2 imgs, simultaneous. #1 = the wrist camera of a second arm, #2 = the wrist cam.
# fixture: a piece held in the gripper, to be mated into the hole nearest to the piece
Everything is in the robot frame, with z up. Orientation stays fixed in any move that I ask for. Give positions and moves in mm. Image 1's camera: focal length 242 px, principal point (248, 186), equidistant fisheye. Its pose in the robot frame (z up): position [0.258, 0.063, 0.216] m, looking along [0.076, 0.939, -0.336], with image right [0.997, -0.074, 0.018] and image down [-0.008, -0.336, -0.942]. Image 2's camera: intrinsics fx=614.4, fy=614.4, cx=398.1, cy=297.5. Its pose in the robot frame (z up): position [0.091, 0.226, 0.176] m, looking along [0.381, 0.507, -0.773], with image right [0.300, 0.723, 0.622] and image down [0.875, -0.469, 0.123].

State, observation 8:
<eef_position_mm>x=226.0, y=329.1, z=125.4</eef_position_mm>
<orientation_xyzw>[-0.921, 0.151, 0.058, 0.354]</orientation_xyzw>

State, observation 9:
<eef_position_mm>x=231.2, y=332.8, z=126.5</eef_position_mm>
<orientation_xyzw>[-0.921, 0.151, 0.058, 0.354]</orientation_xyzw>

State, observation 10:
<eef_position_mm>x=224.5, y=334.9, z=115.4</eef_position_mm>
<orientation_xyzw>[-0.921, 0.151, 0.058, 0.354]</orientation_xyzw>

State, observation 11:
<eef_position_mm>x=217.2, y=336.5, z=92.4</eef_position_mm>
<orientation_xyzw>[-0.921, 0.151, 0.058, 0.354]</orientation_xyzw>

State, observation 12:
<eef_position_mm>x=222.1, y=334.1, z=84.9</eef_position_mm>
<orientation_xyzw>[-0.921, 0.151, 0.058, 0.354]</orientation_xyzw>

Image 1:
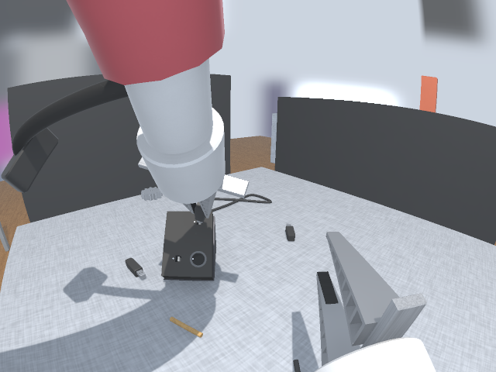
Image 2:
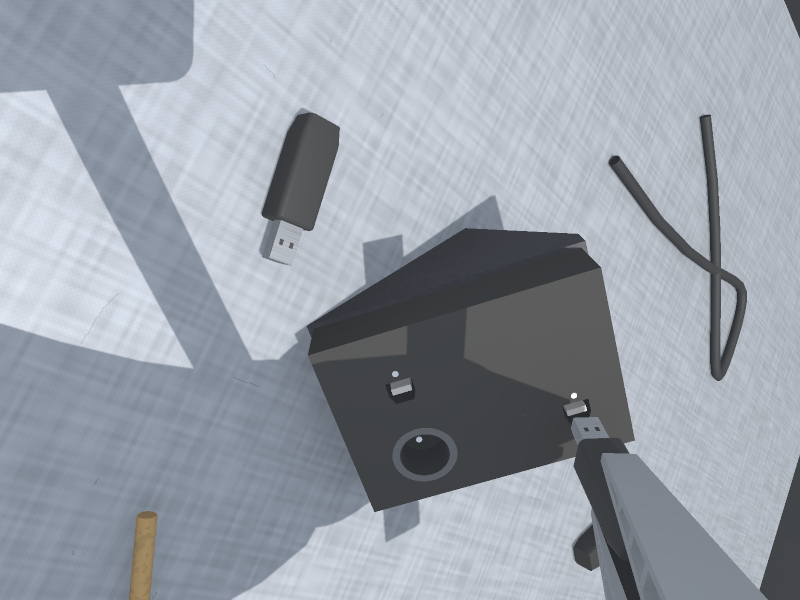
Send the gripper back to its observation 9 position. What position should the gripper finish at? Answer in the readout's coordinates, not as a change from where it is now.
x=231.2, y=332.8, z=126.5

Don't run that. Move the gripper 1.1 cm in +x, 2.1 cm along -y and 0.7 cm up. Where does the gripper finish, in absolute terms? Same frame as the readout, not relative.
x=233.1, y=313.1, z=91.9
